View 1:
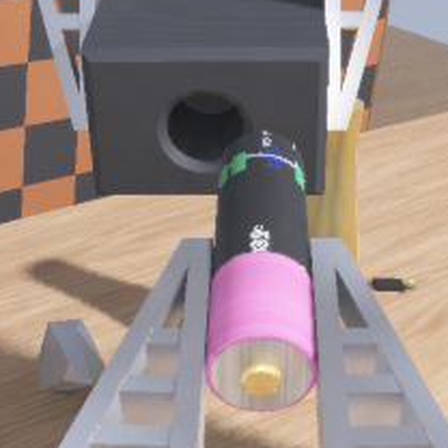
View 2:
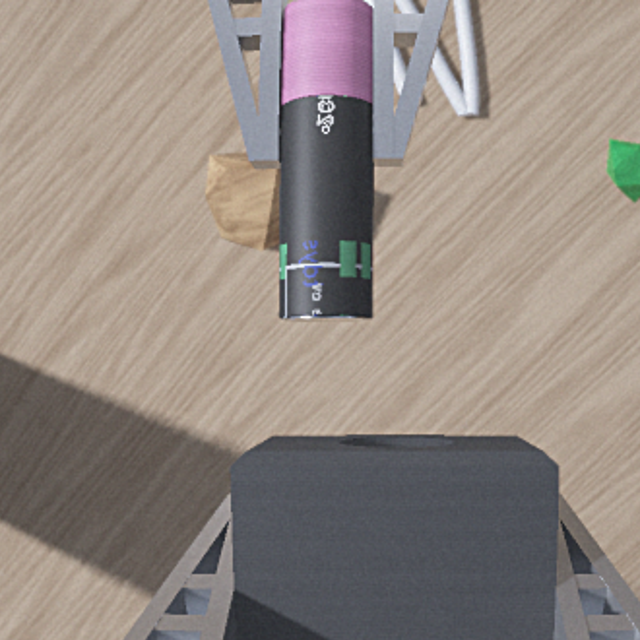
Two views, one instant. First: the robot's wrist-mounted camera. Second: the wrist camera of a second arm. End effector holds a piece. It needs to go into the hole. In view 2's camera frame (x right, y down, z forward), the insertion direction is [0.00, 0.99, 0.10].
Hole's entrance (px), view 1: (205, 132)
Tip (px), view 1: (261, 167)
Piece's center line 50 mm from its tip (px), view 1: (261, 376)
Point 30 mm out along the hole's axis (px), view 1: (196, 224)
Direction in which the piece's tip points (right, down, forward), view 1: [0.02, -0.56, 0.83]
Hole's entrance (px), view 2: (396, 441)
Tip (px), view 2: (326, 320)
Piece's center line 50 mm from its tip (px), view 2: (329, 10)
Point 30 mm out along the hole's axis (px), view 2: (396, 249)
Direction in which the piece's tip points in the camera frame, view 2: [0.00, 0.99, 0.10]
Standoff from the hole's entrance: 19 mm
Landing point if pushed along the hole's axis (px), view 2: (326, 444)
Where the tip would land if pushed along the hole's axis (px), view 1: (261, 113)
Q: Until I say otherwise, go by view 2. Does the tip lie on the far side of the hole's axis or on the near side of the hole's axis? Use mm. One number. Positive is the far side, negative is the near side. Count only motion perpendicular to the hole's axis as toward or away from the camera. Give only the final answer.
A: -4
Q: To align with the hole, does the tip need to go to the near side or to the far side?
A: Far side
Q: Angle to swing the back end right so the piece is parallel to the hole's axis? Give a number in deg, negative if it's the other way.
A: 0
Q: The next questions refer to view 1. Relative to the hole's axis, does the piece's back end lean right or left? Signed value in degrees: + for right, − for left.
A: 0
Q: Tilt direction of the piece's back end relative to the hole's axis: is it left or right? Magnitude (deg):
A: 0°
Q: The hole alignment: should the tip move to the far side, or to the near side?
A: Far side
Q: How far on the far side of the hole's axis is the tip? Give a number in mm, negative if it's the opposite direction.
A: -5
